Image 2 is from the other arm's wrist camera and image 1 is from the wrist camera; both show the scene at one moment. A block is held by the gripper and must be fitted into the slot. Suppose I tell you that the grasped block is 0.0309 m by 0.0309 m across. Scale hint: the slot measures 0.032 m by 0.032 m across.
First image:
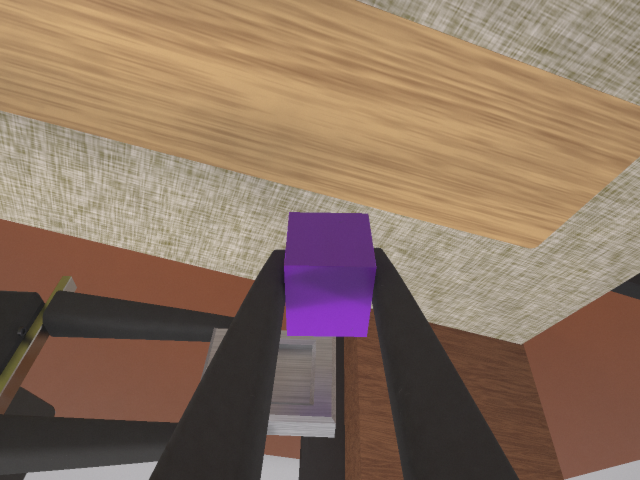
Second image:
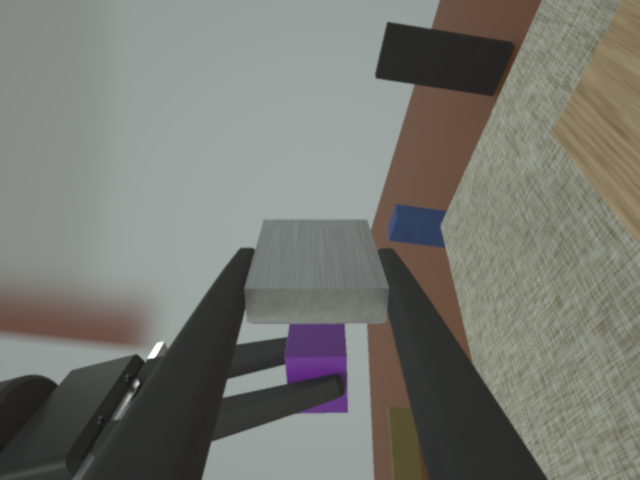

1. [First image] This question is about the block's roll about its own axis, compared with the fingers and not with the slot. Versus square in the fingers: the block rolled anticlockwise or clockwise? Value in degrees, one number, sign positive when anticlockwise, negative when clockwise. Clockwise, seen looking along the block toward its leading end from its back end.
0

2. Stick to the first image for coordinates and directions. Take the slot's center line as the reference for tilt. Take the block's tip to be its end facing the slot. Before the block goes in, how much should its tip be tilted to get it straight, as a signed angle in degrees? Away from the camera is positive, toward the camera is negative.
+3°

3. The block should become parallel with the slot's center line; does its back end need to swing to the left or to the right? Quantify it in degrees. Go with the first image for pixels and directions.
0°

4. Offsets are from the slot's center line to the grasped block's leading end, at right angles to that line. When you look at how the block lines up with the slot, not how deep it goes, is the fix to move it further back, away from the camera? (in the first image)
Yes

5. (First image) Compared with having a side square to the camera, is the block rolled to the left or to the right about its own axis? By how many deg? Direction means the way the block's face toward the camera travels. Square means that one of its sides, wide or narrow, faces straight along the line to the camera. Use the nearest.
Right, 3°

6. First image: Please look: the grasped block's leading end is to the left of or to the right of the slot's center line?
Right

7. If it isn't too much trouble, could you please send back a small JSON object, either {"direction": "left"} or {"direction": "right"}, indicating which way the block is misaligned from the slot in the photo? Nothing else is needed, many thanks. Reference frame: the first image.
{"direction": "right"}

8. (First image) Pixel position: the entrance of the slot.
[278, 369]

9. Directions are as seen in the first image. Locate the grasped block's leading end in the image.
[326, 306]

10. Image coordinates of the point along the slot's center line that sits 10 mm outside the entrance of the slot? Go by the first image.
[277, 357]

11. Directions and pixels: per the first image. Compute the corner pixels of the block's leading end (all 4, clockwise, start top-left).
[291, 280], [360, 281], [366, 337], [287, 336]

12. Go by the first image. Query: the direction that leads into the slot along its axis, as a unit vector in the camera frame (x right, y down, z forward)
[-0.02, 0.74, 0.67]

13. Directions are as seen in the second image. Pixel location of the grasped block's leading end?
[316, 338]

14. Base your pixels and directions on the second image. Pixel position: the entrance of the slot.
[316, 277]

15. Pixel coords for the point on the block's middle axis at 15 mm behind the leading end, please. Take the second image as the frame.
[317, 361]

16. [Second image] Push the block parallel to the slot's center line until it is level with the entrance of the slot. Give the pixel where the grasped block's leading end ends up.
[316, 255]

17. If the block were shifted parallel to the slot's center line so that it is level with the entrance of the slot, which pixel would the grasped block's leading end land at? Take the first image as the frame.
[323, 370]
